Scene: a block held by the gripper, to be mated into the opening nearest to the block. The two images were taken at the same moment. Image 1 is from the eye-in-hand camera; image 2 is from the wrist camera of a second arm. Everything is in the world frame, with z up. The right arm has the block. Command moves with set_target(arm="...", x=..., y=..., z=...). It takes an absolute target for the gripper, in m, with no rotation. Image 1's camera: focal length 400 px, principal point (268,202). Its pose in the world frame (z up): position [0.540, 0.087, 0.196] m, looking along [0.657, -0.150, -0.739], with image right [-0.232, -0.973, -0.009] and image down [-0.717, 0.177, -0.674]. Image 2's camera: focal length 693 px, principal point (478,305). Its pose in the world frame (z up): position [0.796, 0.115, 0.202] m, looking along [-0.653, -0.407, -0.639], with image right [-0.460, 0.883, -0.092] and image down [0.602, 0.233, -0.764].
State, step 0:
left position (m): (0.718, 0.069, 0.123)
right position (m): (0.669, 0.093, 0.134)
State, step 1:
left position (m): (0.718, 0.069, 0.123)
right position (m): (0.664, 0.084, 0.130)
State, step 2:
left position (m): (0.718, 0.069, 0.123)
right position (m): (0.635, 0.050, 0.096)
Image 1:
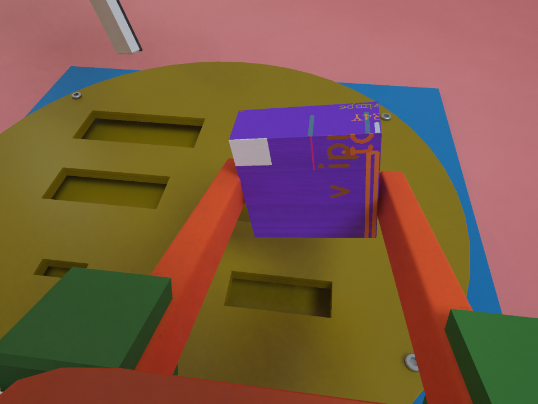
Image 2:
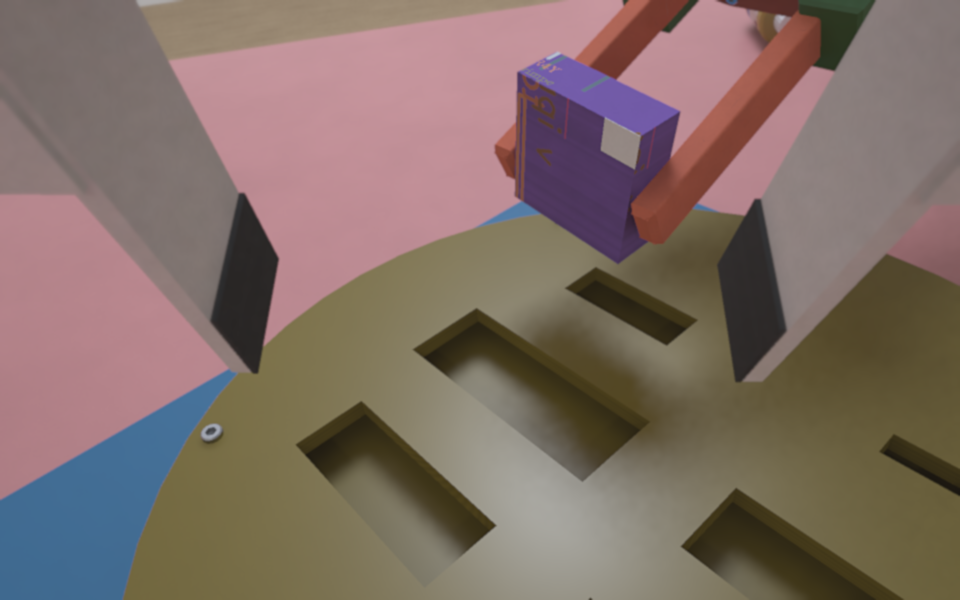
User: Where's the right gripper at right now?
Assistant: (0.635, 0.050, 0.096)
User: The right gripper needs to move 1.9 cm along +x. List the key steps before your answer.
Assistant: Now at (0.635, 0.050, 0.096)
Move by (0.019, 0.000, 0.000)
x: 0.635 + 0.019 = 0.654
y: 0.050 + 0.000 = 0.050
z: 0.096 + 0.000 = 0.096
Answer: set_target(arm="right", x=0.654, y=0.050, z=0.096)
